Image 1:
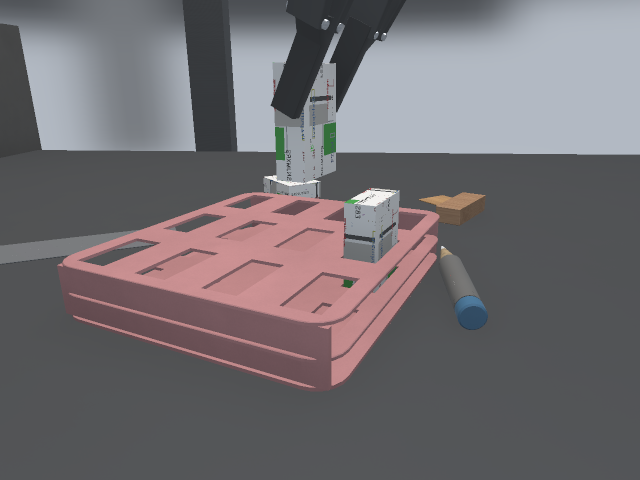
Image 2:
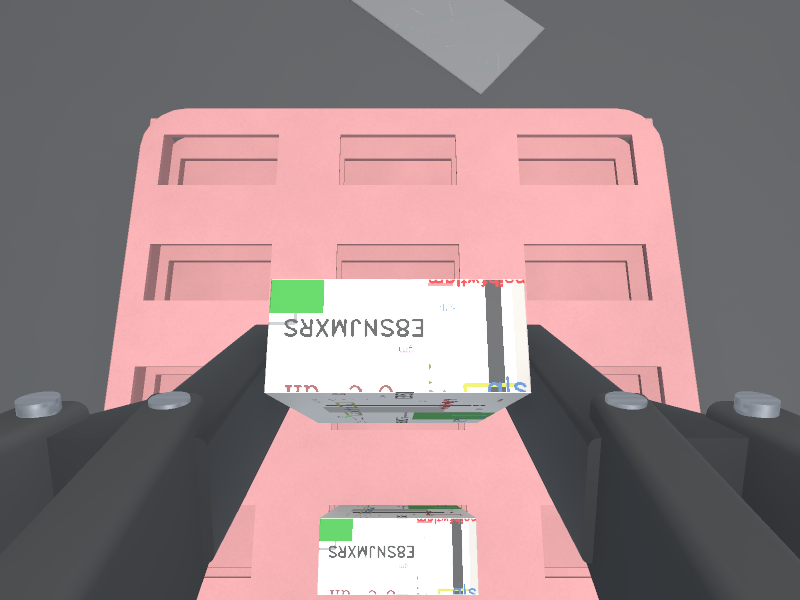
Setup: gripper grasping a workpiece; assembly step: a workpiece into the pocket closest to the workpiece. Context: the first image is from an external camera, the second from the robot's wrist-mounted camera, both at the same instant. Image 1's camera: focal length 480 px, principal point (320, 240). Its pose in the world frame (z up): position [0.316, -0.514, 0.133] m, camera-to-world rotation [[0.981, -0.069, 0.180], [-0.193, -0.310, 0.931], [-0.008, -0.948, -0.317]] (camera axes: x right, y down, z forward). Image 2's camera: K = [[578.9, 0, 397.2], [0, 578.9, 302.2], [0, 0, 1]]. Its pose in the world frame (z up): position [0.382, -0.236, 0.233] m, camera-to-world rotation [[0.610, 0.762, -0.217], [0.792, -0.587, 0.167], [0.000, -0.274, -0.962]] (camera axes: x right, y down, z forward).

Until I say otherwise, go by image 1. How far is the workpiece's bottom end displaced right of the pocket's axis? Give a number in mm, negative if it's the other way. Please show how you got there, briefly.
Bottom at (307, 175), pocket at (306, 238)
Gap along the axis ≈ 41.7 mm
Pushed straight in, it lands at (308, 239)
Its miss has a component of 2.8 px right
Scale that way ≈ 1.54 px/mm
Offset = 2.8 / 1.54 = 1.8 mm
Answer: 1.8
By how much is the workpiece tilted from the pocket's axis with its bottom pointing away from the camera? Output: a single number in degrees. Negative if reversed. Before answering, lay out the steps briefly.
If it were straight, the workpiece would be seen about 79° from end-on
It's seen about 79° from end-on
Its back end leans 79 - 79 = 0°
Answer: 0
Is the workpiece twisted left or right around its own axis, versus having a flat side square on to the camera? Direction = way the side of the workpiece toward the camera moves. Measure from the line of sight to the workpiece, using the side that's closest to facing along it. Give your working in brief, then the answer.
Across its bottom, its midline runs from (294, 174) to (321, 176)
Square to the camera, that would run from (292, 175) to (322, 175)
So it's rolled about 28° left
Answer: Left
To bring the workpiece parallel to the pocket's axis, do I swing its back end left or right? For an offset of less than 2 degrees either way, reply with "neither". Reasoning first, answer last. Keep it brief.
Bottom at (307, 175)
30 mm back along its center line: (306, 125)
If it were straight, that would be at (306, 125)
The difference has a component of 0.0 px left
At about 1.67 px/mm, that's 0.0 / 1.67 = 0.0 mm
Its back end leans asin(0.0 / 30) = 0° that way
Answer: neither
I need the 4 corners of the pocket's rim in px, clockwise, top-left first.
(273, 246), (307, 227), (335, 231), (304, 251)
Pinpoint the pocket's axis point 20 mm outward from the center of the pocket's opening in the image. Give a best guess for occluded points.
(305, 208)
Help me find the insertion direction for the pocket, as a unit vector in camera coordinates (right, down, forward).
[0.01, 0.95, 0.32]
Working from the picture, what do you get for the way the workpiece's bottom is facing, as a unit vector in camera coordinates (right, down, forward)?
[0.01, 0.95, 0.32]
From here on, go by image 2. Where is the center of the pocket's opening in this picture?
(397, 397)
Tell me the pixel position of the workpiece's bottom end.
(397, 387)
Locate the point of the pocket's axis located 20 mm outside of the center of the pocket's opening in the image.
(398, 390)
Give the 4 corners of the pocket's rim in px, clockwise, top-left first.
(333, 366), (462, 366), (464, 430), (331, 430)
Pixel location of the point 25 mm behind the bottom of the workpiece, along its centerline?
(397, 373)
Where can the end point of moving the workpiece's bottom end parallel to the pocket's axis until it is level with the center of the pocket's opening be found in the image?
(397, 403)
